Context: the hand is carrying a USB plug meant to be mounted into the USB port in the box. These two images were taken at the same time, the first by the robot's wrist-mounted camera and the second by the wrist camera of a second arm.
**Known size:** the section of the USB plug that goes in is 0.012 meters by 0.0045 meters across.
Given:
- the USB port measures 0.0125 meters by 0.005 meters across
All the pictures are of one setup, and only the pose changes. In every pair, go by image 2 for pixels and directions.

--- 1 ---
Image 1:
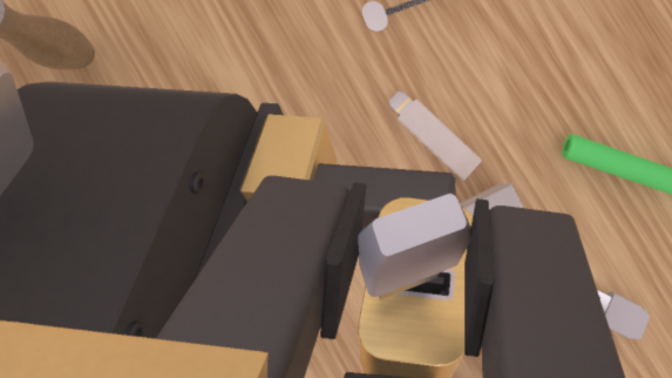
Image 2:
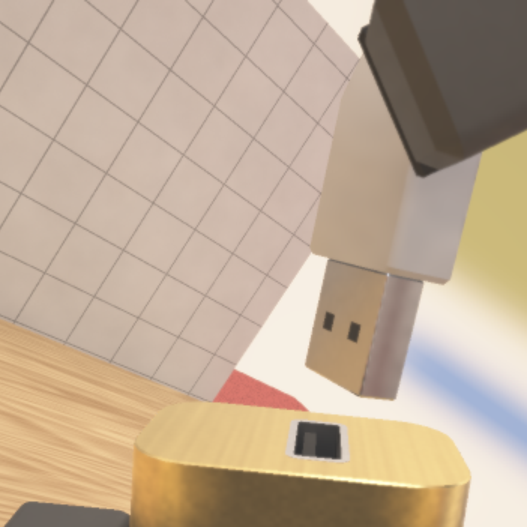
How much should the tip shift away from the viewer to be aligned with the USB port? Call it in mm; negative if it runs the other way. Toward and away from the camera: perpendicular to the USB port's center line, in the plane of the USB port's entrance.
3.2

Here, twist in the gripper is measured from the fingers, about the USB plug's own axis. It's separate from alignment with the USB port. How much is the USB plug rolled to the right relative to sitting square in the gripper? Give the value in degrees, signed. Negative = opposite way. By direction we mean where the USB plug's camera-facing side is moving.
28

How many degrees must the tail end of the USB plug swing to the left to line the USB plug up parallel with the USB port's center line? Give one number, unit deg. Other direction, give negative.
6
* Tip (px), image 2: [347, 383]
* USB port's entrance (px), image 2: [318, 439]
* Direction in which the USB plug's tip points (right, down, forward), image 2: [-0.21, 0.96, 0.18]

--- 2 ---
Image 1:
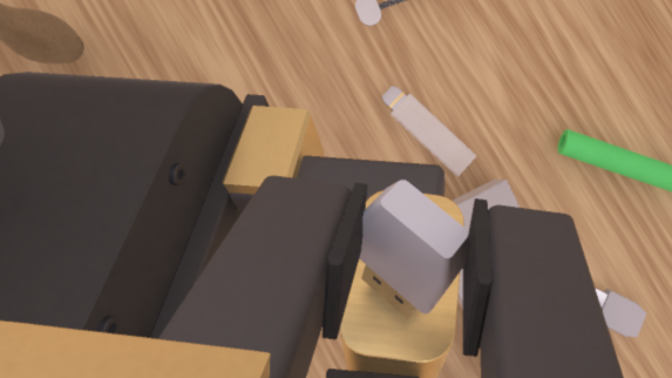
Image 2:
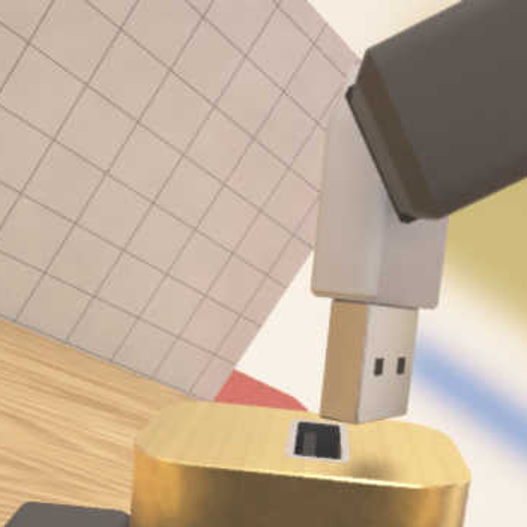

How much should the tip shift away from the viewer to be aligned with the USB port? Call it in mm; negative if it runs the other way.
1.9

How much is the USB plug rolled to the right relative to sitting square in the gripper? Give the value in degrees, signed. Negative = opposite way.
-31
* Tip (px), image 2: [365, 416]
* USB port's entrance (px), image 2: [318, 439]
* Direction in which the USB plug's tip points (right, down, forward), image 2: [-0.10, 0.99, 0.10]

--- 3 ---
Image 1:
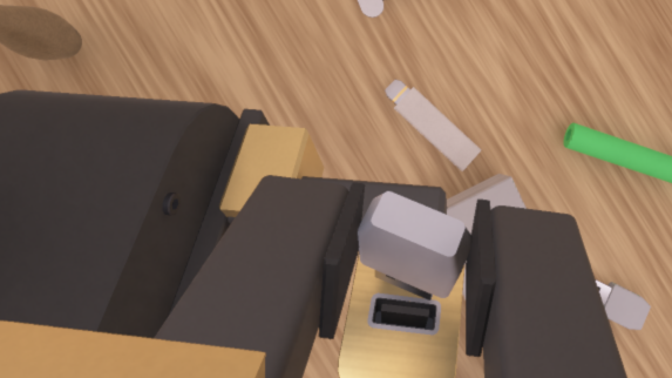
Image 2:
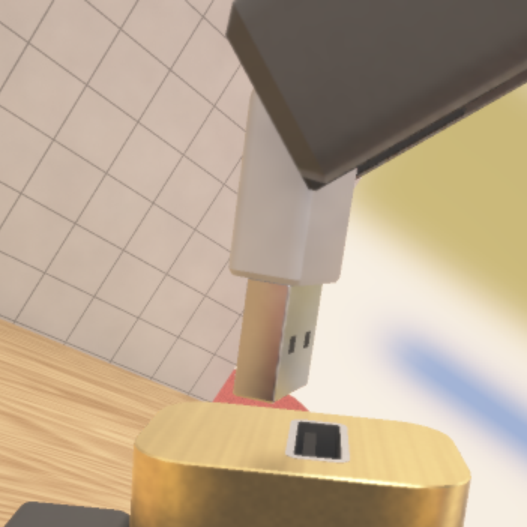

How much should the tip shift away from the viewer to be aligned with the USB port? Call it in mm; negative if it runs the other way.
0.5

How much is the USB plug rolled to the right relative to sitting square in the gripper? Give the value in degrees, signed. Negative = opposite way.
-15

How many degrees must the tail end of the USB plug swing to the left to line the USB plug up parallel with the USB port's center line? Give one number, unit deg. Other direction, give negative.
3
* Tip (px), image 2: [272, 390]
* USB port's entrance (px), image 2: [318, 439]
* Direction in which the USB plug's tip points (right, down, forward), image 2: [-0.15, 0.97, 0.19]

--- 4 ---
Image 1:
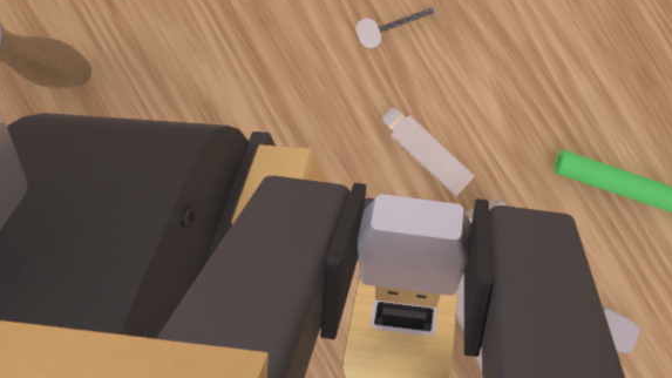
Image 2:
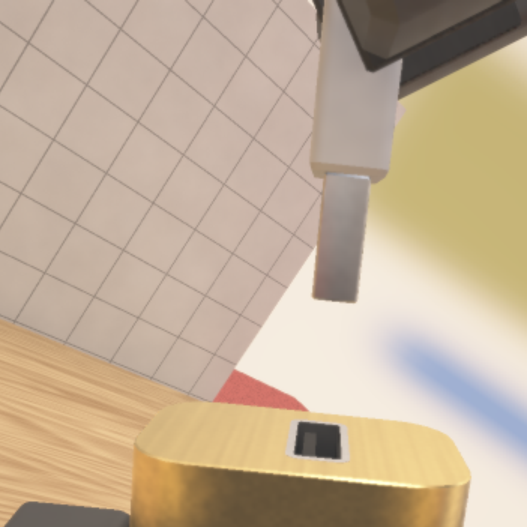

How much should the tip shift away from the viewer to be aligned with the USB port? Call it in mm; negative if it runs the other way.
0.0

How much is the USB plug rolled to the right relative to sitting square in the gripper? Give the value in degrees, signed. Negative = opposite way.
0

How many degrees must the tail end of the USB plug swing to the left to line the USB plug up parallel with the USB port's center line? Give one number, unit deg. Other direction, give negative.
0
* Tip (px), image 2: [333, 295]
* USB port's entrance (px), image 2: [318, 439]
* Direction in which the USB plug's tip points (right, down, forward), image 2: [-0.10, 0.97, 0.22]

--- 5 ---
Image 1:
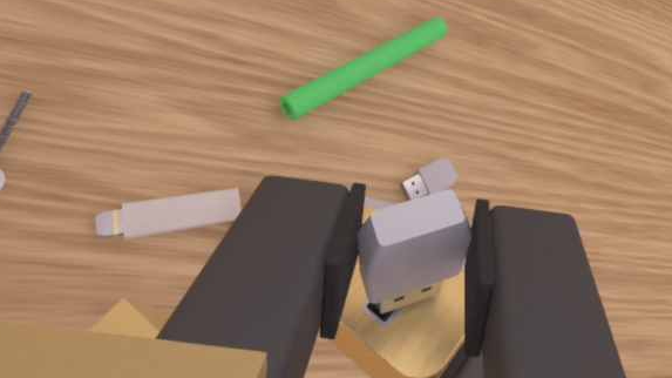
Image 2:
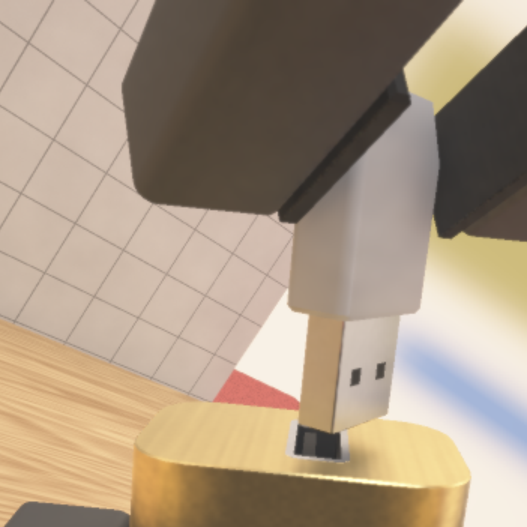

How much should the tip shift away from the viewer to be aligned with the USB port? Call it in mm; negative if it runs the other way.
-0.3

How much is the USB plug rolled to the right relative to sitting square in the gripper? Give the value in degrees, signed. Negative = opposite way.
26

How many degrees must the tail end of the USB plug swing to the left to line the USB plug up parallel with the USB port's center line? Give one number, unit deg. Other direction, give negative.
0
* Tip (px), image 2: [344, 420]
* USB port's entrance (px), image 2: [318, 439]
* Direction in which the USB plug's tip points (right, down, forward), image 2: [-0.10, 0.97, 0.22]
